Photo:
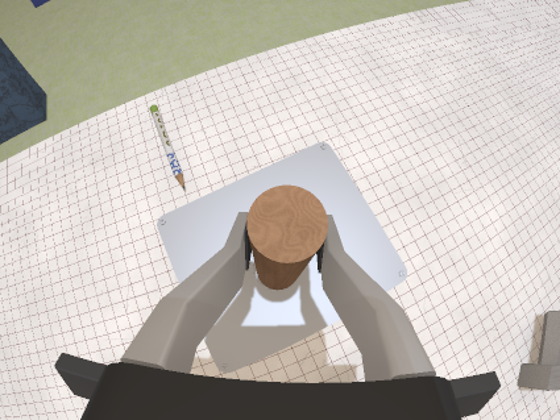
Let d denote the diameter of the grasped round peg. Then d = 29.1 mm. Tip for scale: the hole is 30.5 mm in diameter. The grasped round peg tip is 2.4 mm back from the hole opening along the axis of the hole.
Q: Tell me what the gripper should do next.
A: Tilt the grasped round peg's tail end 2° to the left, pivoting on its tip. Move the grasped round peg 0.002 m to the left and 0.001 m toward the top of the picture. Then guide it straight in.
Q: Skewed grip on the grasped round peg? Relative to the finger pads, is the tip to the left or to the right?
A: Left
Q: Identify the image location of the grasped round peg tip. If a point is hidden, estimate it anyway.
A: (277, 269)
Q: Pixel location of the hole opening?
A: (275, 268)
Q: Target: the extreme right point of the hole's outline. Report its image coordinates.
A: (297, 268)
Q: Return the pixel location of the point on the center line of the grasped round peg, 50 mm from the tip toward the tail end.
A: (280, 256)
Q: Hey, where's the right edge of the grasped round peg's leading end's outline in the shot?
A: (299, 268)
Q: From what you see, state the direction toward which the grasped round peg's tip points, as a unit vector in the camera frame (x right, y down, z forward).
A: [0.02, 0.43, 0.90]
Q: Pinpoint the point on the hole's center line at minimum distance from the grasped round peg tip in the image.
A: (275, 268)
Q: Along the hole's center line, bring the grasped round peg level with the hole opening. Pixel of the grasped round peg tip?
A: (278, 269)
